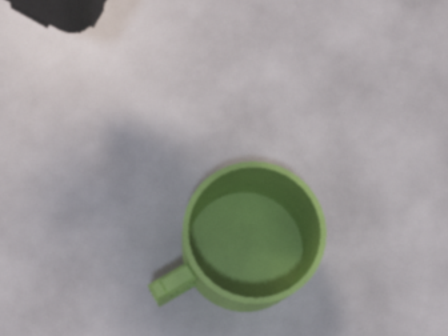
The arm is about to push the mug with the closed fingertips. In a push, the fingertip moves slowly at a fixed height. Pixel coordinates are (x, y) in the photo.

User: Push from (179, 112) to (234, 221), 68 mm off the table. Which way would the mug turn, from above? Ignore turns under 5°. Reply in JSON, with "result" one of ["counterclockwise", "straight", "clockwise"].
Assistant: {"result": "straight"}
